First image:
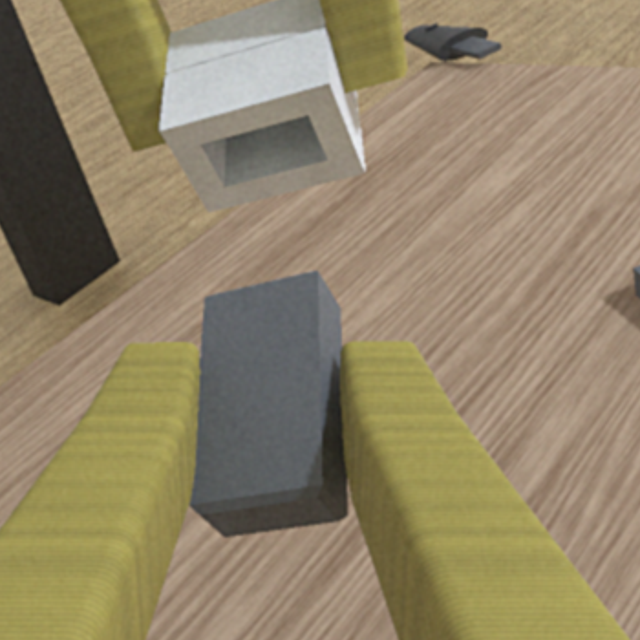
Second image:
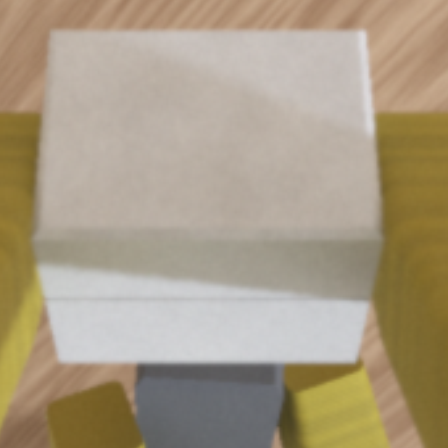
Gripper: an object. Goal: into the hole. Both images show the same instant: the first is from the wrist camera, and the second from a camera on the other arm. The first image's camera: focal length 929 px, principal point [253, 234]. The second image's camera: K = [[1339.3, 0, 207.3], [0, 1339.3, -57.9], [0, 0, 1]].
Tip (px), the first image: [272, 296]
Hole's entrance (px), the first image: [264, 152]
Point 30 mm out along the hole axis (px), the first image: [265, 315]
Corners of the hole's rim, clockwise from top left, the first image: [200, 144], [308, 114], [328, 160], [224, 187]
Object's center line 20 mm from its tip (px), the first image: [270, 434]
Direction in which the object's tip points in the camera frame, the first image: [0.03, -0.77, 0.64]
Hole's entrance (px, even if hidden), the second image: [207, 262]
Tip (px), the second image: [211, 349]
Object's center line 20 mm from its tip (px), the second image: [205, 411]
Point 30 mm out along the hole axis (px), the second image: [207, 383]
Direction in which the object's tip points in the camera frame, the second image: [0.03, -0.61, -0.79]
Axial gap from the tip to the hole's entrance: 25.6 mm
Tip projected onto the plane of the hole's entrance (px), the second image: [211, 241]
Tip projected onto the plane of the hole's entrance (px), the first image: [271, 161]
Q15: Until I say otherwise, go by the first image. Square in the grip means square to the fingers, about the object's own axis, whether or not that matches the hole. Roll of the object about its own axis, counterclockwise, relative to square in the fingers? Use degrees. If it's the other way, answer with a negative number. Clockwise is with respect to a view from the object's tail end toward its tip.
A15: 22
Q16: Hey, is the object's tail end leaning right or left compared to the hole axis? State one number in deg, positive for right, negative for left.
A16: -1
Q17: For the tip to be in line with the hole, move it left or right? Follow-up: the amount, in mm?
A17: 1.0 mm left
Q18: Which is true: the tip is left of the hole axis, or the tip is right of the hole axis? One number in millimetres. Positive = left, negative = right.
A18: -1.0
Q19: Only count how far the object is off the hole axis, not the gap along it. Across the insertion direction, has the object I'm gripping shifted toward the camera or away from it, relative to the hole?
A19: It has shifted away from the camera.
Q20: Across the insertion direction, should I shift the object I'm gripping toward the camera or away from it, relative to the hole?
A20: I should shift it toward the camera.
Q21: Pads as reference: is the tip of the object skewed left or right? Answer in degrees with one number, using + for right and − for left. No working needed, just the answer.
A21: 1
